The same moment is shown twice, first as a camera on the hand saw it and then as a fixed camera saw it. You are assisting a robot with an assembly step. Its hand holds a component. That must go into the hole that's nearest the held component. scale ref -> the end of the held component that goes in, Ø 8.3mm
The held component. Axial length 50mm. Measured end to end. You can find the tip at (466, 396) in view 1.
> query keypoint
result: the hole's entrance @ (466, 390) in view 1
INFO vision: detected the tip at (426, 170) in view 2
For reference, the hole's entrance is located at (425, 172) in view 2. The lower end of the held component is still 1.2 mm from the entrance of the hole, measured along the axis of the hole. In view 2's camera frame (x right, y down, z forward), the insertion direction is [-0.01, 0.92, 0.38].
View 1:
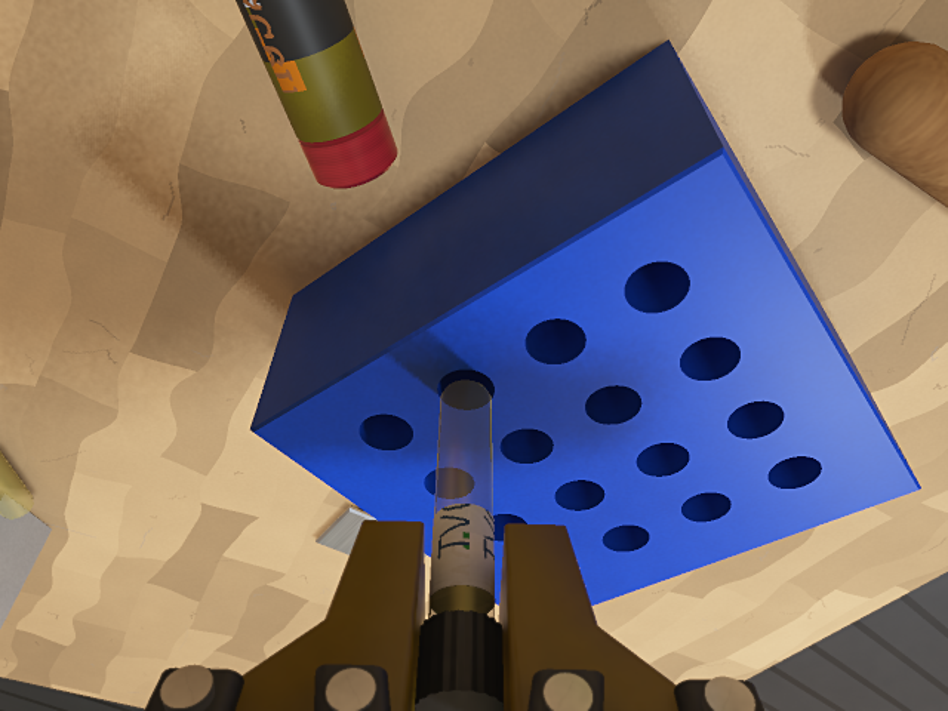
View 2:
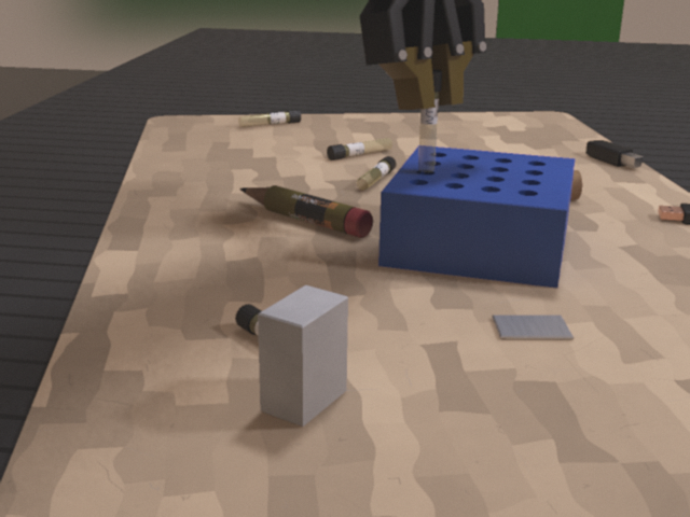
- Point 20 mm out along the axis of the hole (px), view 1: (462, 488)
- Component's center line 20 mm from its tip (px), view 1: (464, 495)
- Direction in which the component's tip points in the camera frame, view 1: [0.00, -0.66, 0.75]
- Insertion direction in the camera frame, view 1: [0.01, -0.67, 0.75]
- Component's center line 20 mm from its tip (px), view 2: (428, 131)
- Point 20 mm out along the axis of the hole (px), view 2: (427, 133)
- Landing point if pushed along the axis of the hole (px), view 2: (426, 172)
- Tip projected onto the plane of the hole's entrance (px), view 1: (466, 391)
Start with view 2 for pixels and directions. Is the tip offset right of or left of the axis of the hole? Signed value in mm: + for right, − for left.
0
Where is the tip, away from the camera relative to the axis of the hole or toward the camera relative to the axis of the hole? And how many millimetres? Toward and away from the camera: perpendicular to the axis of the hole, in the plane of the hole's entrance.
0 mm
